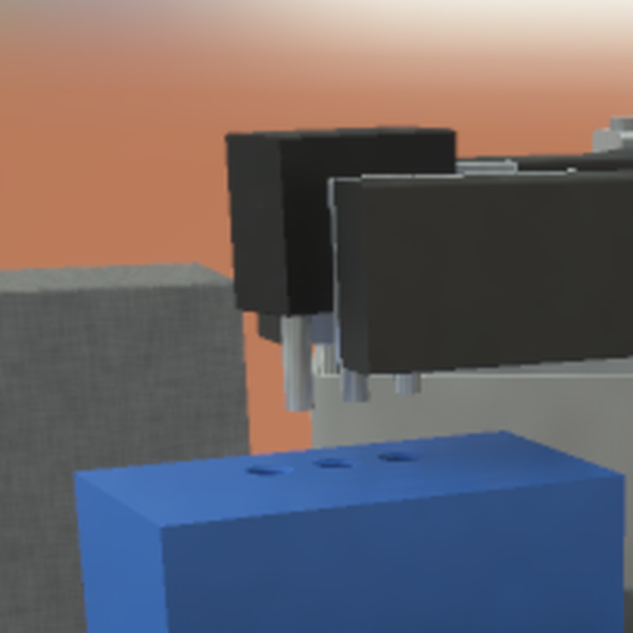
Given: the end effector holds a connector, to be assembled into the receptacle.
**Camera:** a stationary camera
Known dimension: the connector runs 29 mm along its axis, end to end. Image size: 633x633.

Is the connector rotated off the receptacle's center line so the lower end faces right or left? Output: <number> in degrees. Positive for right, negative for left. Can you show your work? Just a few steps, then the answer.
Lower end at x=355, y=400
20 mm back along its center line: x=347, y=217
If it were straight, that would be at x=348, y=217
The difference has a component of 0.8 px left
At about 9.18 px/mm, that's 0.8 / 9.18 = 0.1 mm
Its back end leans asin(0.1 / 20) = 0° that way
=> 0
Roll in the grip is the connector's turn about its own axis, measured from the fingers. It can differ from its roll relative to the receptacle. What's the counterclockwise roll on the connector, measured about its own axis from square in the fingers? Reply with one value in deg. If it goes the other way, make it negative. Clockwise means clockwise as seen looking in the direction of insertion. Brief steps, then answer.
Across its lower end, its midline runs from x=289, y=410 to x=416, y=390
Square in the fingers, that would run from x=276, y=406 to x=430, y=393
So it's rolled about 18° counterclockwise
=> +18
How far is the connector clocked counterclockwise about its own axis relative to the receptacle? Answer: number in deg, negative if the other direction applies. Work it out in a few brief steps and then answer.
Across its lower end, its midline runs from x=289, y=410 to x=416, y=390
Matched to the receptacle, that would run from x=276, y=406 to x=430, y=393
So it's rolled about 18° counterclockwise
=> +18
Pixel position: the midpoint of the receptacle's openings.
x=335, y=463
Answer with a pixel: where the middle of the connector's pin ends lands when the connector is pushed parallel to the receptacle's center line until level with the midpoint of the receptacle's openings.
x=357, y=458
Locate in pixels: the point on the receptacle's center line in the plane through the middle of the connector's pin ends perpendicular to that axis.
x=333, y=404
